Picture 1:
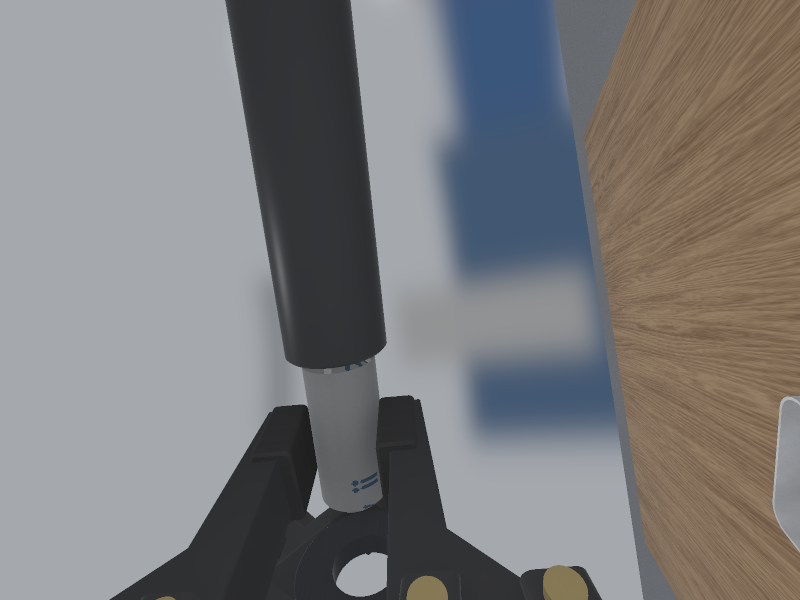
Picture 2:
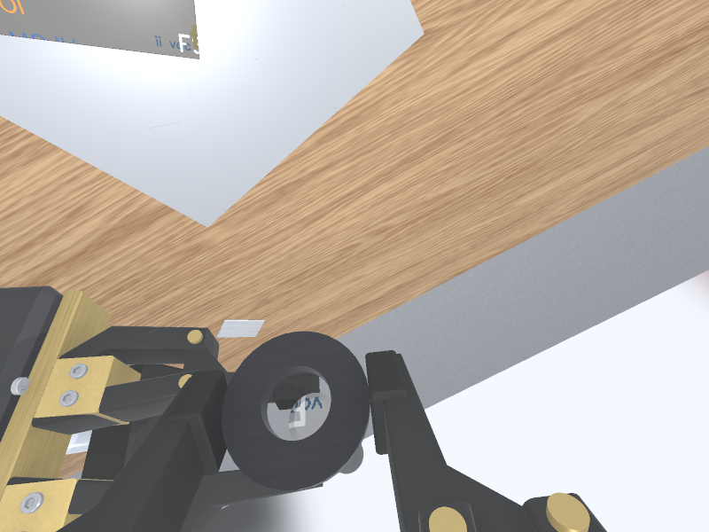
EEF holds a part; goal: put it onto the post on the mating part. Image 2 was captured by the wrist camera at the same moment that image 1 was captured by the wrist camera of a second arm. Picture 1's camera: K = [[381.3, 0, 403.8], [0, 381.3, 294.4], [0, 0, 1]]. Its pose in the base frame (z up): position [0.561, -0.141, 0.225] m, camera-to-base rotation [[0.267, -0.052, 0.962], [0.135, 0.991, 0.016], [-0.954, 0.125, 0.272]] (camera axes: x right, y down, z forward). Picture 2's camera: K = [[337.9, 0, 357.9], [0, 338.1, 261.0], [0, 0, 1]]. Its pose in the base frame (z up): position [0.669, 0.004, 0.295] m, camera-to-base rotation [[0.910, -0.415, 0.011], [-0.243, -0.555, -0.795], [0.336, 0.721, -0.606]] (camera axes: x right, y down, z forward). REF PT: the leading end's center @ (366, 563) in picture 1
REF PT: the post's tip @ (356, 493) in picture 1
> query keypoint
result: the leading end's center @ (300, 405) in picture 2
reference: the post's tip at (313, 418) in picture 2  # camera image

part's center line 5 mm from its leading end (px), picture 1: (368, 580)
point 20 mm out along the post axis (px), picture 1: (366, 565)
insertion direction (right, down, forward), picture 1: [-0.09, -0.97, -0.21]
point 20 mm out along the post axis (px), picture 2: (300, 405)
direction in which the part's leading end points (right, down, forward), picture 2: [0.04, 0.55, 0.83]
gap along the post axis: 19.3 mm
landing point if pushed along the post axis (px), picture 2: (312, 418)
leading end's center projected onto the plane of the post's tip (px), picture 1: (356, 494)
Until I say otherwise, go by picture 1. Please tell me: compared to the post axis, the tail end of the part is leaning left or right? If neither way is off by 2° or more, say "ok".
ok
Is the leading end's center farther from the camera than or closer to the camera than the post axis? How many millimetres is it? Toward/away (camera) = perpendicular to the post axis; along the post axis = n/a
closer, 0.2 mm
